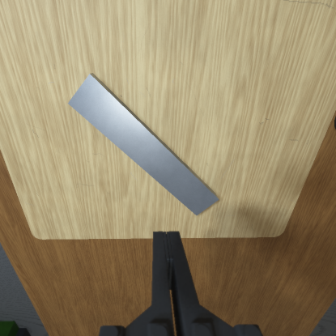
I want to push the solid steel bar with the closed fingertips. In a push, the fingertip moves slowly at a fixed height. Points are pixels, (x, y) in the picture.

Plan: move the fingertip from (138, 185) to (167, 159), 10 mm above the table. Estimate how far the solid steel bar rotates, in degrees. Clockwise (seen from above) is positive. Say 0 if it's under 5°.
-21
